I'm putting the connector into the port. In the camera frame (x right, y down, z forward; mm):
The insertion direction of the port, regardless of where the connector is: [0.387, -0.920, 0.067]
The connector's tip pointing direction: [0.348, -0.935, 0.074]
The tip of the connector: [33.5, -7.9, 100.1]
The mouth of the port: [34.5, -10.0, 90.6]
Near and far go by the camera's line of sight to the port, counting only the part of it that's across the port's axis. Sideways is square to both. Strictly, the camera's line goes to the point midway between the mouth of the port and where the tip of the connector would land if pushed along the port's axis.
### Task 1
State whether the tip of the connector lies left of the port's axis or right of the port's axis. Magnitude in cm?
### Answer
0.29 cm left
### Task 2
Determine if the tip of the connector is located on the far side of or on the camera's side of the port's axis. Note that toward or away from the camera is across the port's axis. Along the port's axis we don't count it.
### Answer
far side
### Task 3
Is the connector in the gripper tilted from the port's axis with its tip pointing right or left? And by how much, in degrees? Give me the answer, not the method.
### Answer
2.4° left
